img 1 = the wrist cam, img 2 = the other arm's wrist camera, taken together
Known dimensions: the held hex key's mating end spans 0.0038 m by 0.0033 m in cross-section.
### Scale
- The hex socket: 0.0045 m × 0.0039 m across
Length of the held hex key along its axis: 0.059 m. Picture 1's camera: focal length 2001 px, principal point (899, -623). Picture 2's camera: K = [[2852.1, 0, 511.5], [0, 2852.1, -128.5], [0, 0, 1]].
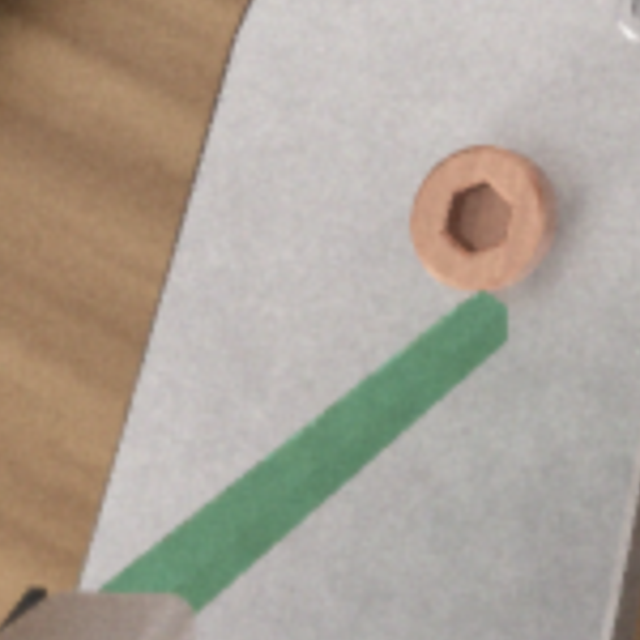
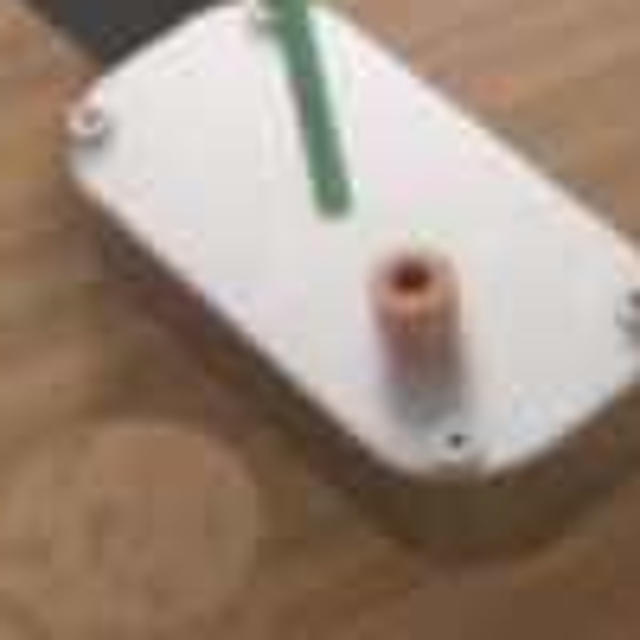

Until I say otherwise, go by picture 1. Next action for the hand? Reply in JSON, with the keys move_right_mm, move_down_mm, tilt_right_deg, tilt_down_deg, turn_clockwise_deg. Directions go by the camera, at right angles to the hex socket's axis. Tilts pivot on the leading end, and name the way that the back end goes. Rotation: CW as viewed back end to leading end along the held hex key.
{"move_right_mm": -2.6, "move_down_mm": -6.0, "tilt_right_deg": 12, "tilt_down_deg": -17, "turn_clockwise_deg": 9}
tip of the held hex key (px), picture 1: (484, 320)
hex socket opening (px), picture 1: (476, 216)
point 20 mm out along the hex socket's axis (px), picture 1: (405, 208)
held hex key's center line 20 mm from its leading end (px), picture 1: (320, 458)
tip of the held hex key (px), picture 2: (336, 213)
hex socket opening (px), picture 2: (411, 278)
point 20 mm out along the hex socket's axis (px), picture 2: (387, 137)
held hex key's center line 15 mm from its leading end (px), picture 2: (304, 72)
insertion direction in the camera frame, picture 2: [0.09, 0.74, 0.66]
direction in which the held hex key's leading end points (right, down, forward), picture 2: [0.18, 0.92, 0.35]
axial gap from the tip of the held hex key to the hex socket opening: 8.0 mm
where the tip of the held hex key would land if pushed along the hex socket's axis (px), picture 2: (347, 268)
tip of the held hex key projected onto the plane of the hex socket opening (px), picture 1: (509, 317)
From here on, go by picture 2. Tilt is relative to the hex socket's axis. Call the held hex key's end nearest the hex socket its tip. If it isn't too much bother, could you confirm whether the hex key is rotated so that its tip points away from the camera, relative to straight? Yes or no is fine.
No
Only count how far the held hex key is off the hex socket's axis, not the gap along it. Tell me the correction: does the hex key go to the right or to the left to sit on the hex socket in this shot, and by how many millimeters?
To the right, 5.9 millimeters
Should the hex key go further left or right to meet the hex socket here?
right
